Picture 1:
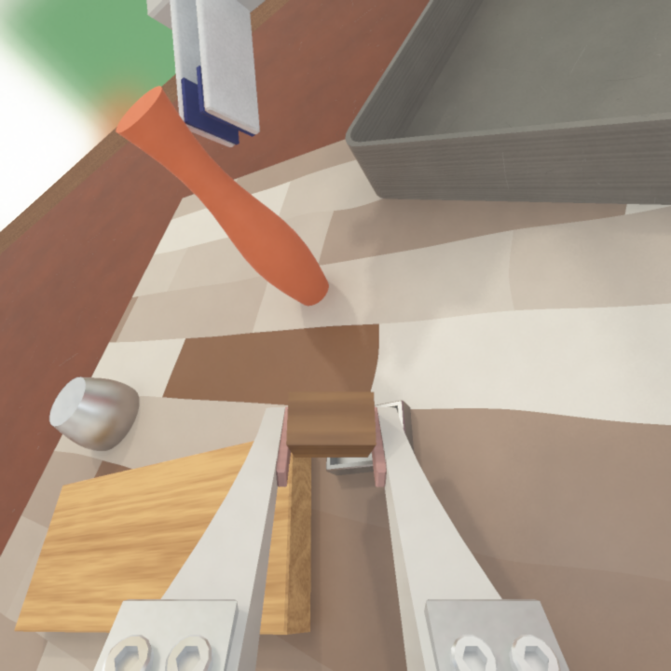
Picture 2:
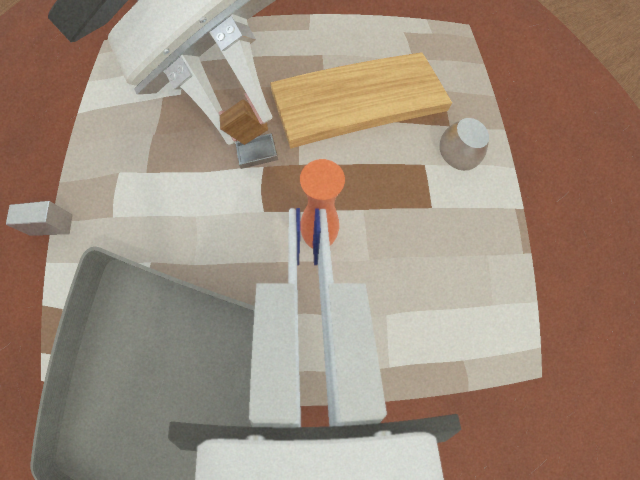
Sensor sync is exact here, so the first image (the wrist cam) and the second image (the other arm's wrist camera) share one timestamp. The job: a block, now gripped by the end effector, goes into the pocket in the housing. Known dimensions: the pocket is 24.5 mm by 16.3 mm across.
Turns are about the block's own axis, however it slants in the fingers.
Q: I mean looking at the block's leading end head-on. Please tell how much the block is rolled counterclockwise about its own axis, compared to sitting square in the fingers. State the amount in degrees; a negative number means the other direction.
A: 0
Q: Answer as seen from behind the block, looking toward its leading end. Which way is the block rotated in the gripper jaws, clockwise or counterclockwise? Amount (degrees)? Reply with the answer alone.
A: 0 deg
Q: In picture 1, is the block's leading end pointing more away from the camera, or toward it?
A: away
